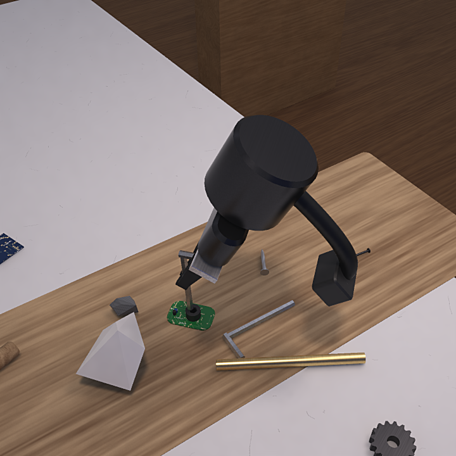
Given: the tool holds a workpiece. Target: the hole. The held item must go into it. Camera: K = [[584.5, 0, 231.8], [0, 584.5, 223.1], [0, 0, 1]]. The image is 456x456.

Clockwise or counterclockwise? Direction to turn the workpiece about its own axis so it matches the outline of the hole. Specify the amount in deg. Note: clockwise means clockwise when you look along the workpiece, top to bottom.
Can't tell exactly from this view: probably between 13° clockwise and 31° counterclockwise. I'd look again from closer, or from another side.
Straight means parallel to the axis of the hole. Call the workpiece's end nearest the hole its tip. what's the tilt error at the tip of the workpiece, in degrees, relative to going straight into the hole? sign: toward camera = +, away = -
-2°
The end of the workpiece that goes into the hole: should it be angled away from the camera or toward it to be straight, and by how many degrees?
Toward the camera, 2°
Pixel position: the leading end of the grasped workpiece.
(190, 308)
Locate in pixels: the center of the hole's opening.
(192, 309)
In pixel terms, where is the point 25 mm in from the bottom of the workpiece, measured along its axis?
(188, 291)
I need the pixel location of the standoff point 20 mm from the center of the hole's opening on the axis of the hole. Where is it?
(191, 296)
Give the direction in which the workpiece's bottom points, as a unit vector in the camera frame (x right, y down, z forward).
[0.03, 0.70, 0.71]
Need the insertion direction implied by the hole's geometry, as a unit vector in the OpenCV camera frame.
[0.01, 0.73, 0.69]
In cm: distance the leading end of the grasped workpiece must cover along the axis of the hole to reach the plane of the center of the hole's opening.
0.19 cm
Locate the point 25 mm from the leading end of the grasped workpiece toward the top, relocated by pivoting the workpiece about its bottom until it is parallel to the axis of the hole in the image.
(188, 290)
